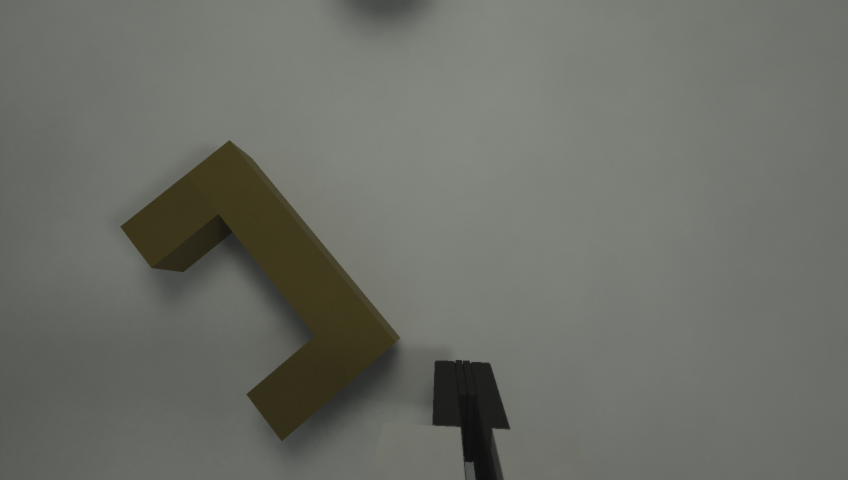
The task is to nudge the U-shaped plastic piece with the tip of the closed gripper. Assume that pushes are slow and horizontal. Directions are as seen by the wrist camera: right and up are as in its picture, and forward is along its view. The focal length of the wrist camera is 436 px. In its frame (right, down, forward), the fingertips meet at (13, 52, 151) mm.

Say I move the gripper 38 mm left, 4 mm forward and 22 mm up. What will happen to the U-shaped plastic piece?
It slides along with almost no turn.

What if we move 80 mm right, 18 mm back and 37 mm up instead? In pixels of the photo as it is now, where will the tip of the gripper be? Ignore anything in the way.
(730, 288)

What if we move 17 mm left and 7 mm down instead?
(412, 408)

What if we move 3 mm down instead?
(461, 398)
